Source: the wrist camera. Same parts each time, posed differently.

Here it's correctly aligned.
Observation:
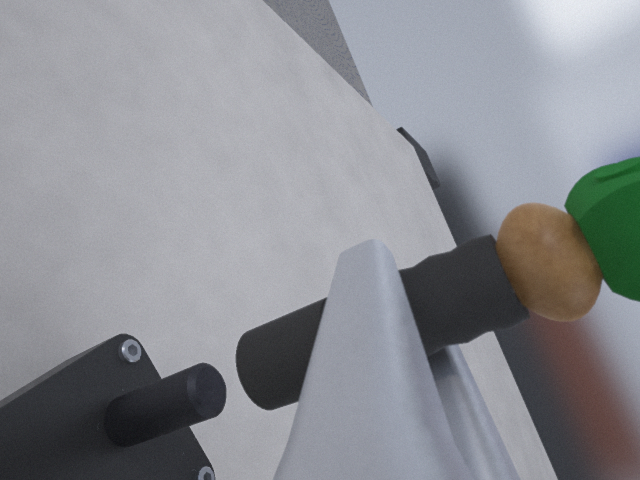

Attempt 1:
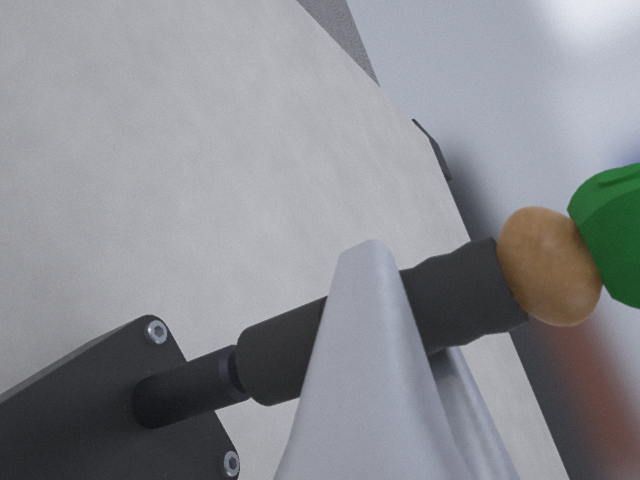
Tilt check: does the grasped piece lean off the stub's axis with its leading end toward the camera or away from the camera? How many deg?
0°

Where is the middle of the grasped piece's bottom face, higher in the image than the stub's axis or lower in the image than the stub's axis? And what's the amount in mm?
lower, 0.2 mm

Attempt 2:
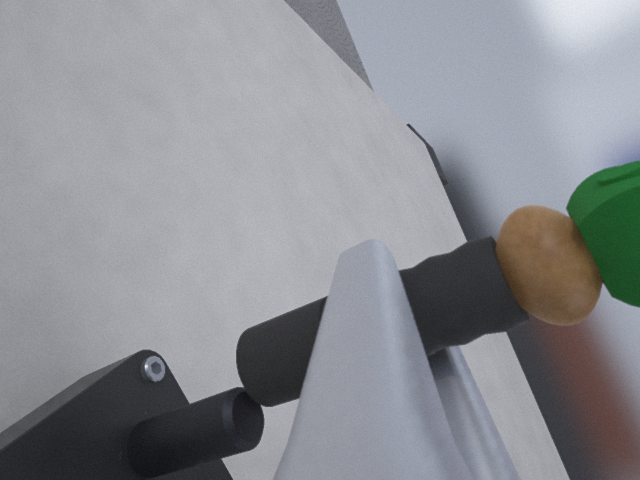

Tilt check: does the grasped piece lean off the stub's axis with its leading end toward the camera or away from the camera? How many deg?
away, 1°

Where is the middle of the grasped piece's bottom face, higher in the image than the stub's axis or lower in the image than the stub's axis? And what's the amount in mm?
higher, 8.3 mm

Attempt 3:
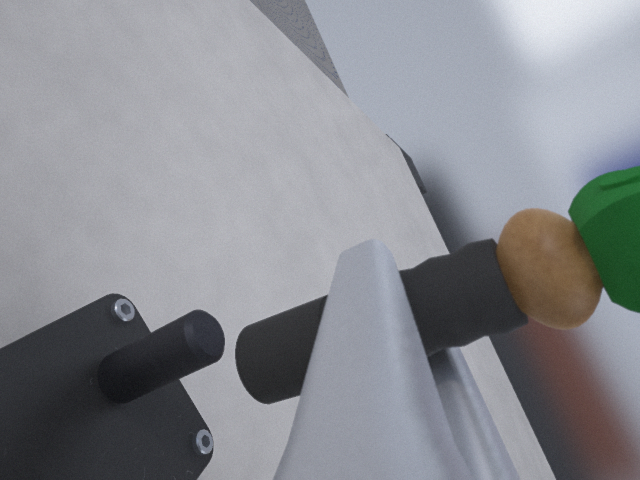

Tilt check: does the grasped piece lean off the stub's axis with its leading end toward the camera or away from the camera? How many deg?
away, 3°

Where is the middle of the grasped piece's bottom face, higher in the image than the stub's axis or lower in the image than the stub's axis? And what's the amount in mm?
lower, 10.0 mm

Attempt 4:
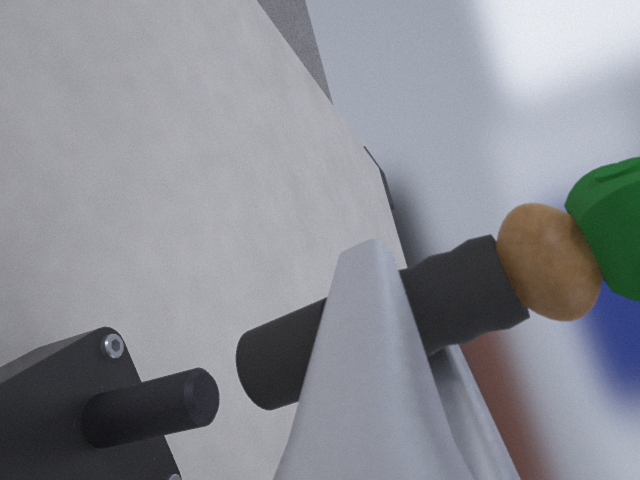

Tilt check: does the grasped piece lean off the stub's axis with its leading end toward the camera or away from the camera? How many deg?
away, 8°

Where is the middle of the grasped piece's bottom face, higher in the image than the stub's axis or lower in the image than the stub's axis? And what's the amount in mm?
higher, 2.5 mm

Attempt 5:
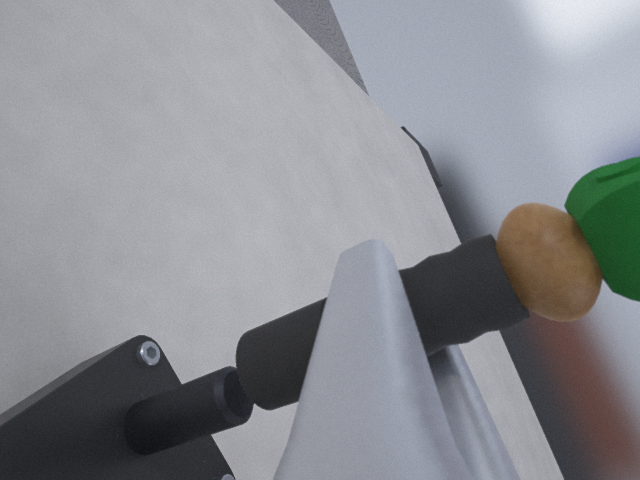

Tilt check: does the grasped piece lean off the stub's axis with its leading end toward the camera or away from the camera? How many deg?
0°

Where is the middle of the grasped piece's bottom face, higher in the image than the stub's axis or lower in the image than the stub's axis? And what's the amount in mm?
higher, 2.9 mm
